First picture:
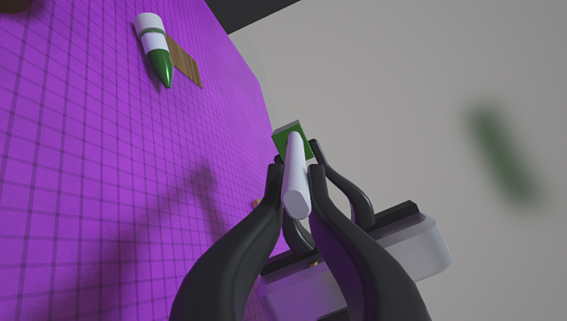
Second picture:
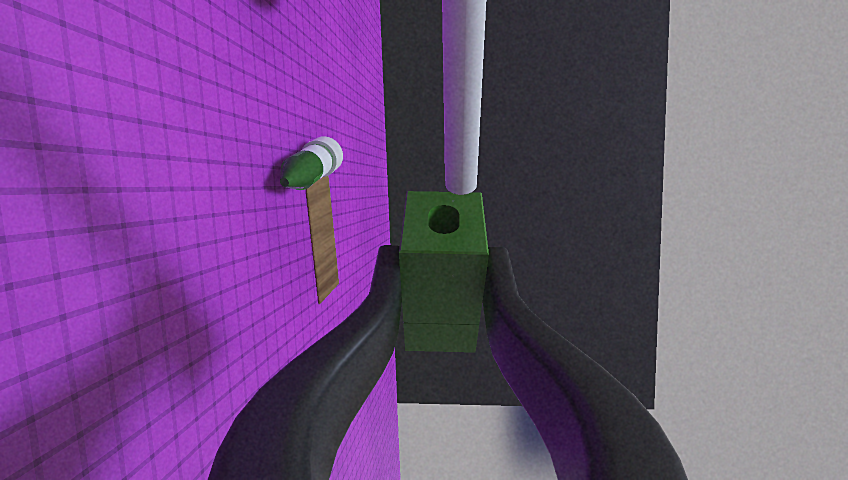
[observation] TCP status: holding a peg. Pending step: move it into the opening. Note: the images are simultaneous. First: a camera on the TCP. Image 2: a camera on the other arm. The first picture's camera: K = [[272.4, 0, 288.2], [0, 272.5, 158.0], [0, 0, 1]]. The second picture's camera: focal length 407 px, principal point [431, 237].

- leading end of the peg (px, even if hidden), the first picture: [295, 139]
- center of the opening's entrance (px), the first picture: [292, 146]
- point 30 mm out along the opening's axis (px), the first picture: [293, 156]
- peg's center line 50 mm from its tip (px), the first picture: [295, 166]
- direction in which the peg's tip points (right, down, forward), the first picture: [0.02, -0.27, 0.96]
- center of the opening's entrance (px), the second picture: [443, 218]
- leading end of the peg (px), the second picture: [460, 182]
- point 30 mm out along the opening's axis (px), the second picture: [448, 88]
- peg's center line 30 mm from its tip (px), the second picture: [462, 42]
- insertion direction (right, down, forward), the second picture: [-0.01, 0.75, 0.66]
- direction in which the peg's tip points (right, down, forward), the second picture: [0.04, 0.71, 0.70]
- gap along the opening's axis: 7 mm
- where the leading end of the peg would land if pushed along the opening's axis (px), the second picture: [458, 208]
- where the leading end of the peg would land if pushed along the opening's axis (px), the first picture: [295, 138]
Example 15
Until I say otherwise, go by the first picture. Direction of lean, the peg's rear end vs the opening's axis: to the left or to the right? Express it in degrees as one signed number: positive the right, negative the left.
-1
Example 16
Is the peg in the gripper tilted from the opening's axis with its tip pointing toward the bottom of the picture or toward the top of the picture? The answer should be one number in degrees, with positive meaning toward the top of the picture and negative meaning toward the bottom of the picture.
4
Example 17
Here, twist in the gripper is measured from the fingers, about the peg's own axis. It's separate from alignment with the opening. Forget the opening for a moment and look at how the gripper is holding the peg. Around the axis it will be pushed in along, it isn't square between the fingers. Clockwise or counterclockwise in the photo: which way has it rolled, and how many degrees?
counterclockwise, 27 degrees
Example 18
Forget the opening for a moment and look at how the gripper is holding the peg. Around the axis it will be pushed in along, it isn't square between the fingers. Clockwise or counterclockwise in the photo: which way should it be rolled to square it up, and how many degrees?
clockwise, 27 degrees
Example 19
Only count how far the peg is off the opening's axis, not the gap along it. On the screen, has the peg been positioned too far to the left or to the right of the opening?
It has been positioned too far to the right.
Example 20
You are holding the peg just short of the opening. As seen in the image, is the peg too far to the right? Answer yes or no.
Yes
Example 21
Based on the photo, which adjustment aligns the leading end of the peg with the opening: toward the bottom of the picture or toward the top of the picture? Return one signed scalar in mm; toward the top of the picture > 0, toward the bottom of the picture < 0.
-5
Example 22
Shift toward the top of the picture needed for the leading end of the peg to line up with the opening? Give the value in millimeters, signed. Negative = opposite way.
-5
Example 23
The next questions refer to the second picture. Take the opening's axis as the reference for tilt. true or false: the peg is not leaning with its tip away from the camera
false
